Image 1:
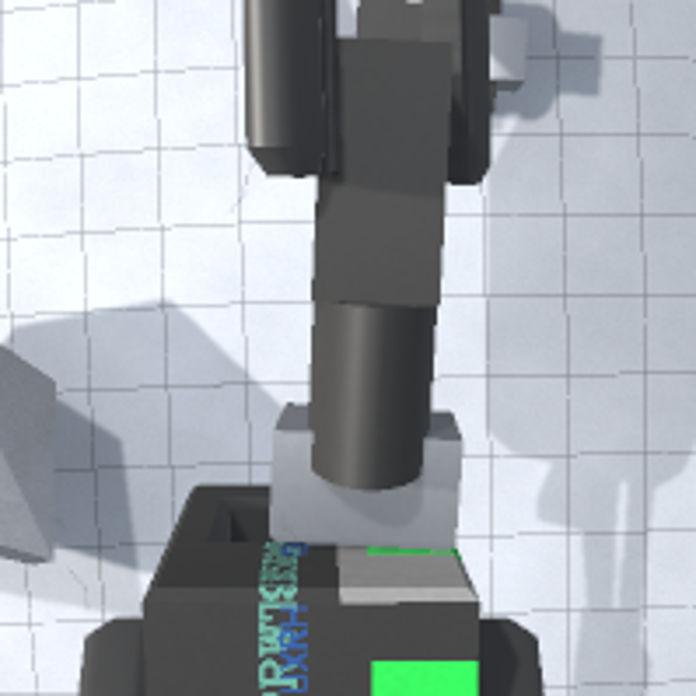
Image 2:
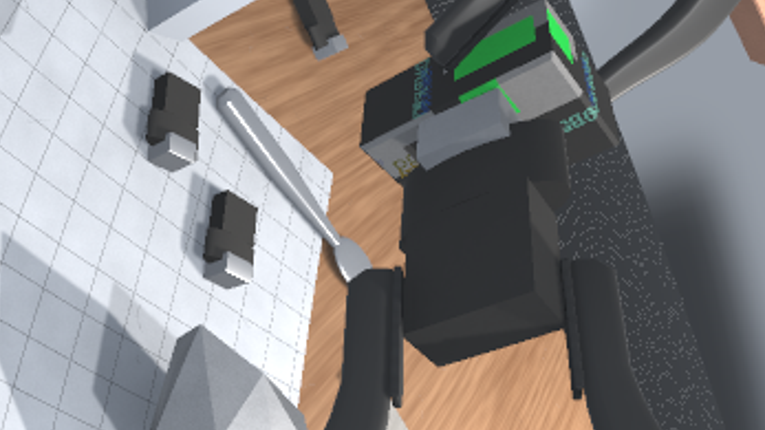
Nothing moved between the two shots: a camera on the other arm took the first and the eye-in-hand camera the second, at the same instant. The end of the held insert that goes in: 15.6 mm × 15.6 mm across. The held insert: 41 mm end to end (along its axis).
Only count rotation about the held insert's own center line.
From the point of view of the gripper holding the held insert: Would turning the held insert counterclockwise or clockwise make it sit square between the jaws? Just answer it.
Clockwise
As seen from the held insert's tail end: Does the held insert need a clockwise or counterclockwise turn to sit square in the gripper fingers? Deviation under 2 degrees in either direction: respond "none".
Clockwise
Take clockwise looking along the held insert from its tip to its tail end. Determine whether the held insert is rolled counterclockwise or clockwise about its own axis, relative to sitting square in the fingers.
Clockwise
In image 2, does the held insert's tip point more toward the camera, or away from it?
Away
